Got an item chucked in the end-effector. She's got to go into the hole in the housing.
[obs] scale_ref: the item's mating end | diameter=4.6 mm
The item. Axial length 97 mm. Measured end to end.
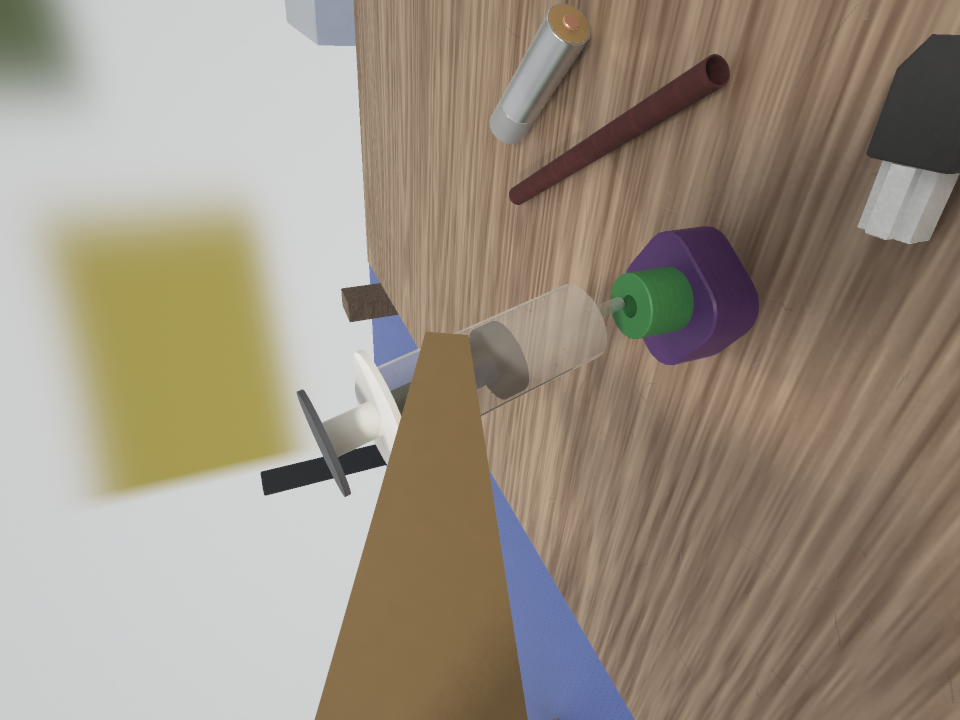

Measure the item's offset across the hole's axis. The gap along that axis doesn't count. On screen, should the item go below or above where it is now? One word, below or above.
below
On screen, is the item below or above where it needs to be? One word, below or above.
above
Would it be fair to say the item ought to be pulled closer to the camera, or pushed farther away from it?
pulled
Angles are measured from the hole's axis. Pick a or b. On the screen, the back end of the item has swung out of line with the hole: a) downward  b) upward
a
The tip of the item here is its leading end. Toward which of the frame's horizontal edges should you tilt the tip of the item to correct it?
Toward the bottom edge
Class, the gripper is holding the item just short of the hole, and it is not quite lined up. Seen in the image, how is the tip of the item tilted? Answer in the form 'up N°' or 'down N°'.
up 12.9°
